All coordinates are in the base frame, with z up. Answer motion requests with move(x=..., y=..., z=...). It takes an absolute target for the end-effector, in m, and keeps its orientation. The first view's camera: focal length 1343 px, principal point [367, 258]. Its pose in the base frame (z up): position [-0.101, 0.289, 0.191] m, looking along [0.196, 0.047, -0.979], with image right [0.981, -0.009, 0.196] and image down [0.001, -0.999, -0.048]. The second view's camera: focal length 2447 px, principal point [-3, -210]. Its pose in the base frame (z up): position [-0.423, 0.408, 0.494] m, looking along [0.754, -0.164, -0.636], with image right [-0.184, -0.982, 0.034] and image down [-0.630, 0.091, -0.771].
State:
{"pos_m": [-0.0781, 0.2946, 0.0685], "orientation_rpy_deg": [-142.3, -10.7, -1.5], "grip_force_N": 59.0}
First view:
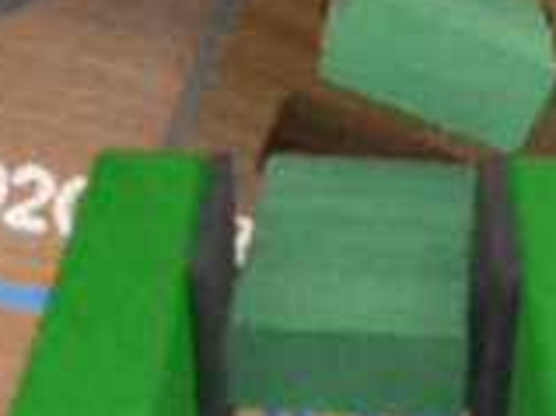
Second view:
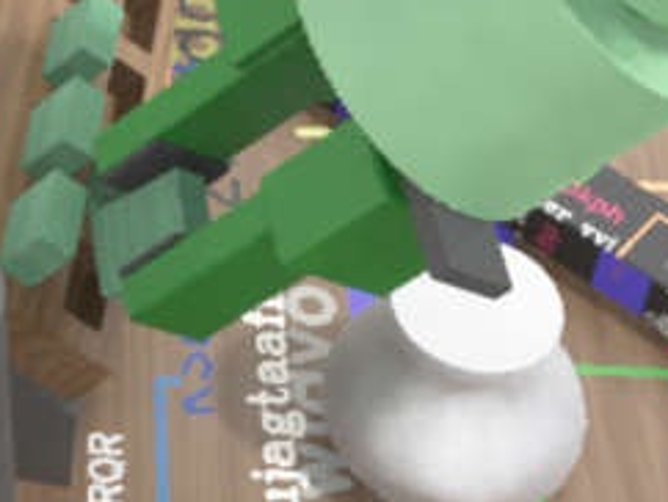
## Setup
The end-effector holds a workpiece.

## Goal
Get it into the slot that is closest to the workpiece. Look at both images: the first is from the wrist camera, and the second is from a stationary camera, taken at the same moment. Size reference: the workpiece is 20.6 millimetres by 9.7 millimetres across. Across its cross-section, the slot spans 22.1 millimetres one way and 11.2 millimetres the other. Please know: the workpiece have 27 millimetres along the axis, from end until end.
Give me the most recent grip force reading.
59.0 N
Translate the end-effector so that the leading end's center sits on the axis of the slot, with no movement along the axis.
move(x=-0.0789, y=0.2931, z=0.0673)
